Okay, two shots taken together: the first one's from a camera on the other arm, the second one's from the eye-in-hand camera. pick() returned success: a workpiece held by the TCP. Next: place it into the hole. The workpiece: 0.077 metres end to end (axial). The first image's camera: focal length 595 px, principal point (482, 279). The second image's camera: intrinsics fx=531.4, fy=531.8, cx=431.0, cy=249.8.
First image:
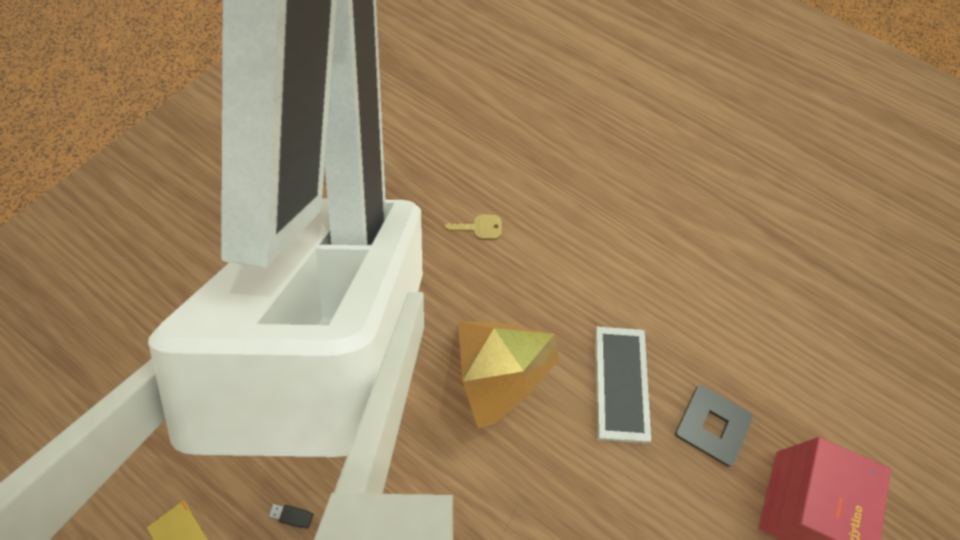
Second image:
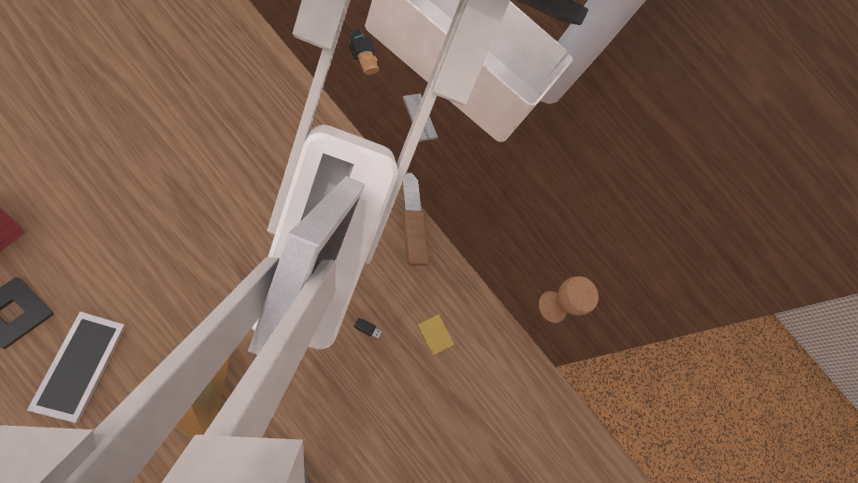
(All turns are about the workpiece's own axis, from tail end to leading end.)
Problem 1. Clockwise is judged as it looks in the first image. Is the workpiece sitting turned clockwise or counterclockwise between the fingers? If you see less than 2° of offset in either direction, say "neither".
Clockwise
